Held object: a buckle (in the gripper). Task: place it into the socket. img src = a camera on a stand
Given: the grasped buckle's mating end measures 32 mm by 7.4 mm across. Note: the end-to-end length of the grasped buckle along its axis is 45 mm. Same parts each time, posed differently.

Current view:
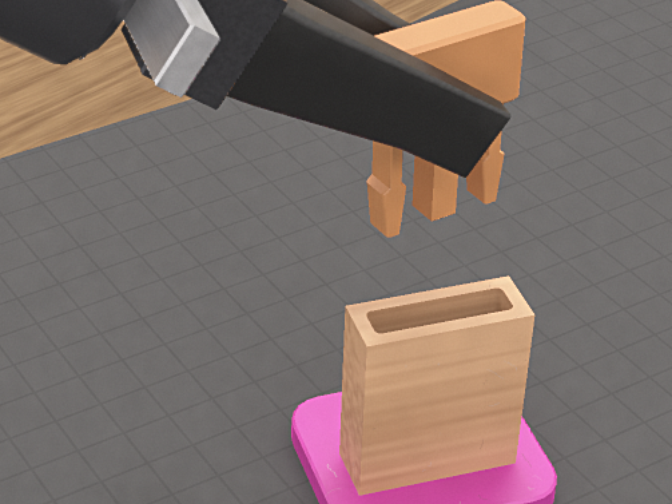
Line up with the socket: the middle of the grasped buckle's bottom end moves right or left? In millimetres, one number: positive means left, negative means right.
-3.1

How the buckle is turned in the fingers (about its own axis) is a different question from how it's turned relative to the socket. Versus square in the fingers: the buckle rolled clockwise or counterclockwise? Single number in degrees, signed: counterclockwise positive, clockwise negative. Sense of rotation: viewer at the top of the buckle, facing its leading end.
14

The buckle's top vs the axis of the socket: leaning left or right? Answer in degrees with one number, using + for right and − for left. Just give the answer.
-1

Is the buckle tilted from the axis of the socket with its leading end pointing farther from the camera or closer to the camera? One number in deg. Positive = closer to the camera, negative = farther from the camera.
2

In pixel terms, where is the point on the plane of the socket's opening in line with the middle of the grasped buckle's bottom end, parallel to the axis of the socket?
(427, 290)

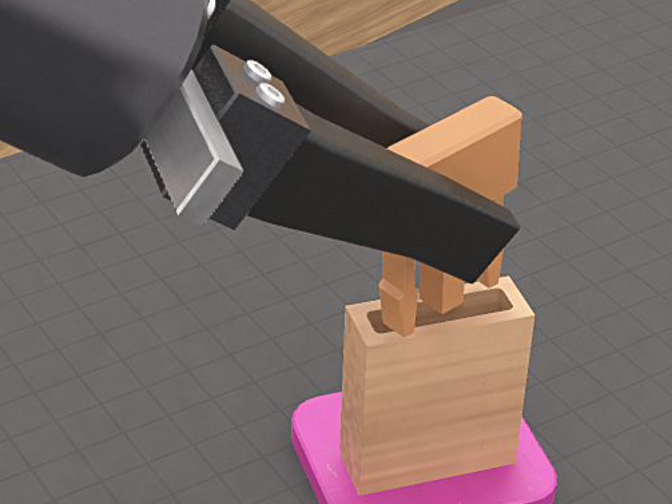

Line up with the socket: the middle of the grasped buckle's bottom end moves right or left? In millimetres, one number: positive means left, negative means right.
0.2

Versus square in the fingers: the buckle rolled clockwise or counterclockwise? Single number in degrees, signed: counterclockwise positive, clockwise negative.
22

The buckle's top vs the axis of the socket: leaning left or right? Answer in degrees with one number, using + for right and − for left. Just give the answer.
-2

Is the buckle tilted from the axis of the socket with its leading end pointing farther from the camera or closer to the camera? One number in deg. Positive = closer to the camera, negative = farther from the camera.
-1

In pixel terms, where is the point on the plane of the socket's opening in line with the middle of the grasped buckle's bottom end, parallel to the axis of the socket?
(440, 316)

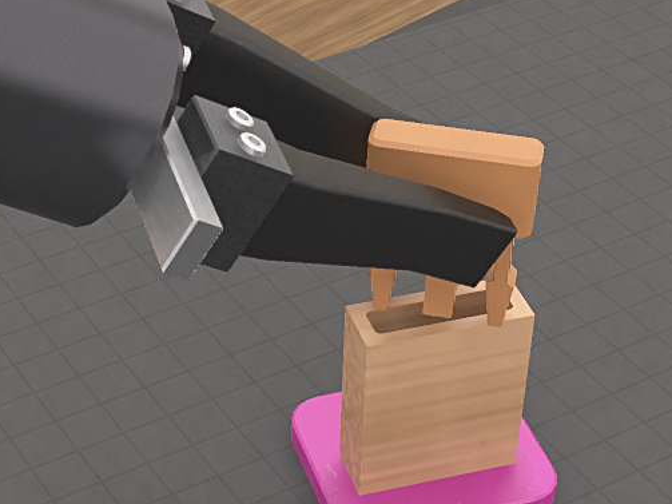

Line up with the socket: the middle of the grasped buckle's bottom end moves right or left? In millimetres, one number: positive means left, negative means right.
-0.2

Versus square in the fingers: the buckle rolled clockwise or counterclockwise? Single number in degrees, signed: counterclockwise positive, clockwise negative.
-29

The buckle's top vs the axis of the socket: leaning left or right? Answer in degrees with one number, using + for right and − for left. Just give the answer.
1

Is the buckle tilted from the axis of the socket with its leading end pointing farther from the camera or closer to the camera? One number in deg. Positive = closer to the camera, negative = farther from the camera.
0

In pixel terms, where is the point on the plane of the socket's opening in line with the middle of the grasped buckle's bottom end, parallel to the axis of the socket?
(438, 310)

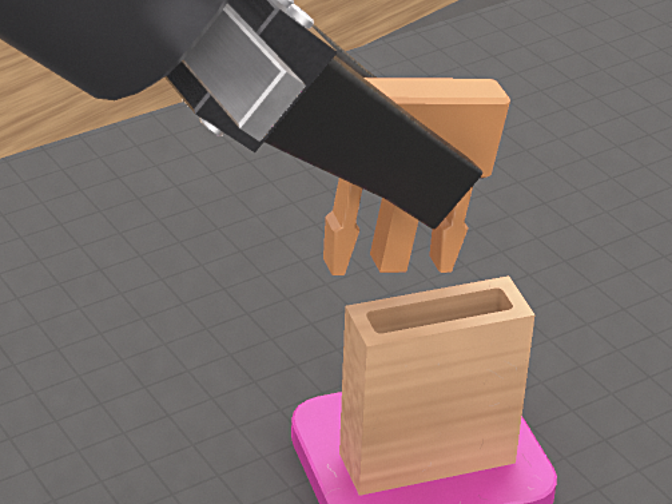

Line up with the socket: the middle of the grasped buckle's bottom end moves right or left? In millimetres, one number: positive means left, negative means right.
-12.3

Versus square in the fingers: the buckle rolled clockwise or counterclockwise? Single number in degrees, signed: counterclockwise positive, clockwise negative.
-11

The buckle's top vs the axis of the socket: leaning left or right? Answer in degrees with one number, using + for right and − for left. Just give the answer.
8

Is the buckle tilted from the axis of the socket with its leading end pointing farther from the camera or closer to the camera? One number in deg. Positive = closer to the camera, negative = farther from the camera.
5

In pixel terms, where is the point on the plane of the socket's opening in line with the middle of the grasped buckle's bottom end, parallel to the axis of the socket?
(386, 290)

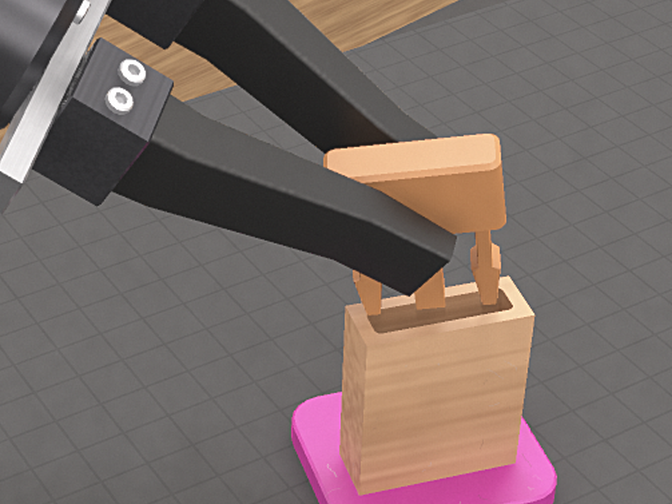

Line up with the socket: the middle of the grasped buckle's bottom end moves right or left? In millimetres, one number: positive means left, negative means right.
-2.2

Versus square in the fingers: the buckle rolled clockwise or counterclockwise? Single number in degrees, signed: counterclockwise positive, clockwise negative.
13

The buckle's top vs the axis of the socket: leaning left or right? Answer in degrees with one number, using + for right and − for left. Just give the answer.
-8

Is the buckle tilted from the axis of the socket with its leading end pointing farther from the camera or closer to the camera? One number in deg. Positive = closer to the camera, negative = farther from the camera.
-13

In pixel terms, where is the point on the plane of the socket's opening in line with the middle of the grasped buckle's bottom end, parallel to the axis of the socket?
(429, 312)

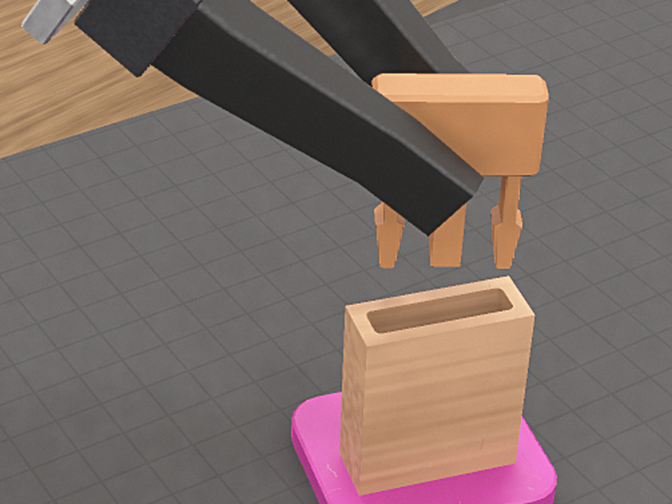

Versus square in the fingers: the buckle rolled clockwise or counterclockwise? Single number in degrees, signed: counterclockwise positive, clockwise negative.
21

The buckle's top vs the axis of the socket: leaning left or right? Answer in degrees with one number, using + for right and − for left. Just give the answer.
0

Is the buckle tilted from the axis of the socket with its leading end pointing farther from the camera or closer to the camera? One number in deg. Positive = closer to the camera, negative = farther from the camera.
0

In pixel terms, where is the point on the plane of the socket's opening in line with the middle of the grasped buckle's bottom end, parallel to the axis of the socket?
(440, 295)

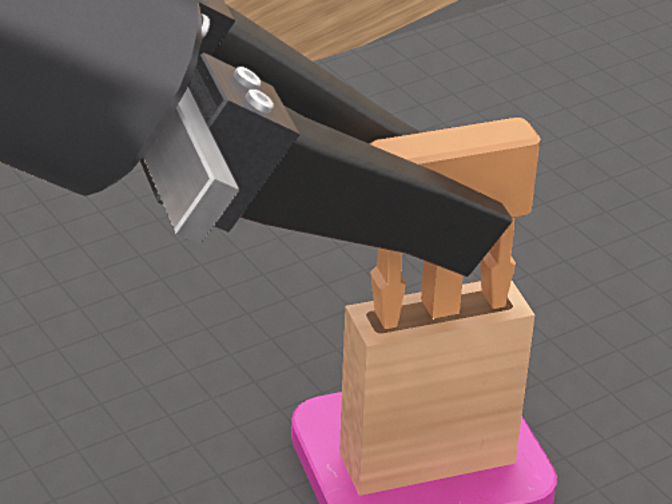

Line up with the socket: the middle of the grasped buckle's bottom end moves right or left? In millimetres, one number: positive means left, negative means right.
0.0

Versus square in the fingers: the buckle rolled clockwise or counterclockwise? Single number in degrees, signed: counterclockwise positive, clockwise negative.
0

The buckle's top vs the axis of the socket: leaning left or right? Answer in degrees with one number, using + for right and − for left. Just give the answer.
0

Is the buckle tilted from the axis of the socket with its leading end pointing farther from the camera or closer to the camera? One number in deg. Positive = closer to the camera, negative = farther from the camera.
0

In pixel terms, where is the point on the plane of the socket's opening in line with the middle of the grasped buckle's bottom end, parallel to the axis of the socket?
(439, 310)
